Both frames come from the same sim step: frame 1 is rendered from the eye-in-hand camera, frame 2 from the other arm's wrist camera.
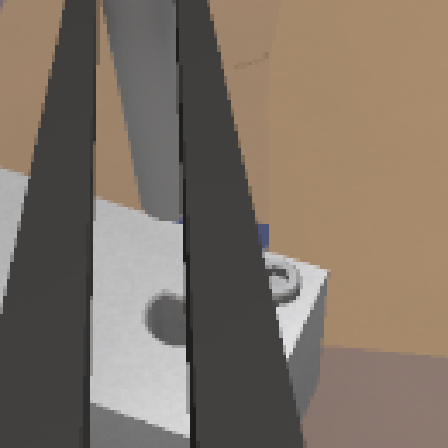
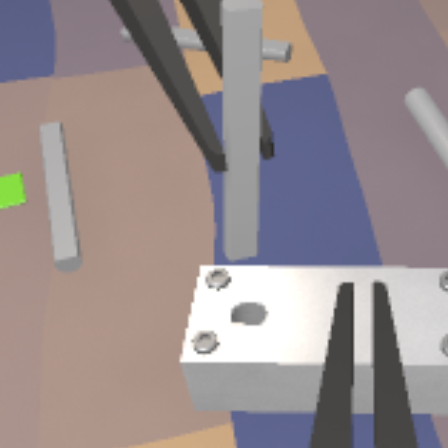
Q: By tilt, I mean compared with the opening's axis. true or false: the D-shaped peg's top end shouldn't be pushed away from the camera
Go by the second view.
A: true

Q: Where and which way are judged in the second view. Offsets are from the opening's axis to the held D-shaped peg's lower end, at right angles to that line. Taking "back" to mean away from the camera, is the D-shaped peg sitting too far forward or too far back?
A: too far back

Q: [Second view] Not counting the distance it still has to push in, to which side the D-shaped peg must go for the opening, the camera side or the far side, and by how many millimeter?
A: To the camera side, 1 mm.

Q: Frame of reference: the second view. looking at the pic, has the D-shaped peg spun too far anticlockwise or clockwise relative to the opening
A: anticlockwise

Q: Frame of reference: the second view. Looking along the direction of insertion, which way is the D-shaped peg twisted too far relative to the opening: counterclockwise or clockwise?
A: counterclockwise

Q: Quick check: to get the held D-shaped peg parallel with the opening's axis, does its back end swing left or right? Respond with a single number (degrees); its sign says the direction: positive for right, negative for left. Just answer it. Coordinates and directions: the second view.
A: -8

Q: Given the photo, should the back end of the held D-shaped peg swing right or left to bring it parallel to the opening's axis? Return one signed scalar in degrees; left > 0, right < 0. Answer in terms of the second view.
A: 8

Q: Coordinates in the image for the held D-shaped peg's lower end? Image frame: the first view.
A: (172, 196)

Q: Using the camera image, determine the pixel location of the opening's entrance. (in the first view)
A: (181, 316)

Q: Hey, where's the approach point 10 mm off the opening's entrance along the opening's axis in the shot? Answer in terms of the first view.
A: (182, 261)

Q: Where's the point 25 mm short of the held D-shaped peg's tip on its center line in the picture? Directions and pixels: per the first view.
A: (144, 37)

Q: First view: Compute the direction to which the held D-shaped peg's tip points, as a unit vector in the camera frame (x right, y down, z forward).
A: [0.13, 0.83, 0.55]

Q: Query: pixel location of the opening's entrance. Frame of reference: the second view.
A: (248, 314)

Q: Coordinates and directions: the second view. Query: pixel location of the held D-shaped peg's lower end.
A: (241, 252)

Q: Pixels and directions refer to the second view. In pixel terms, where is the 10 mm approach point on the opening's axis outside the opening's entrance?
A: (243, 289)

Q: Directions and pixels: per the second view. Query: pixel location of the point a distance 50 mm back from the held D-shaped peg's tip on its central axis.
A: (242, 77)

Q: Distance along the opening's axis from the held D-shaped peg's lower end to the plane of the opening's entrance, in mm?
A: 22 mm

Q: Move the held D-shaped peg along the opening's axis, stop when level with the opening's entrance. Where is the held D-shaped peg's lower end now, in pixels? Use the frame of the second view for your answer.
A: (252, 310)

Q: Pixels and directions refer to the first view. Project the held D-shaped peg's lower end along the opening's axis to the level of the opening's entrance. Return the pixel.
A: (171, 323)

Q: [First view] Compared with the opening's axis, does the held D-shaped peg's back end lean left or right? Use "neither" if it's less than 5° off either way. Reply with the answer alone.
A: left
